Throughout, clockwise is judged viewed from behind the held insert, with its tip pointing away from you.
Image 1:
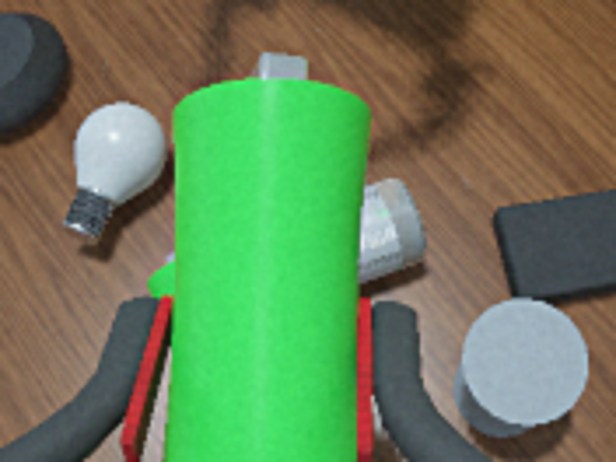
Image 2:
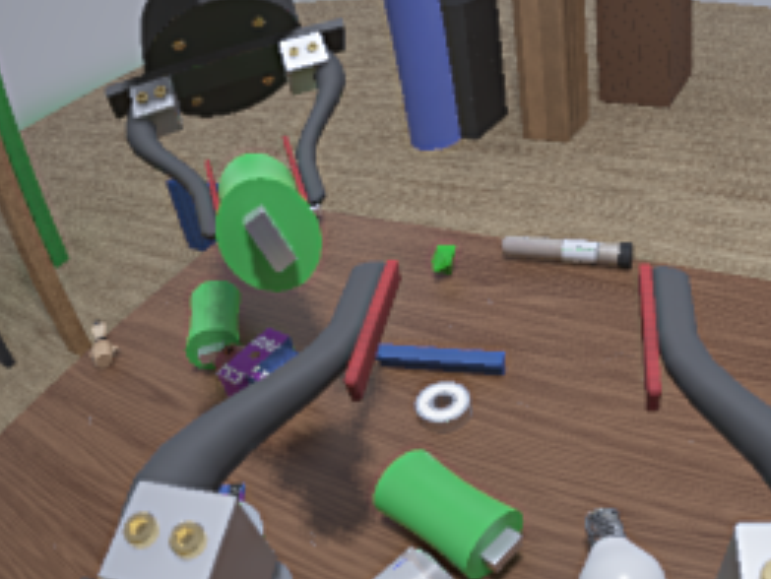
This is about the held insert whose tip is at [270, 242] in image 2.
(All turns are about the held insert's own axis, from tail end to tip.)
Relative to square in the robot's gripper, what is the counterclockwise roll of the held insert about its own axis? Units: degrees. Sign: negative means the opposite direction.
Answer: -17
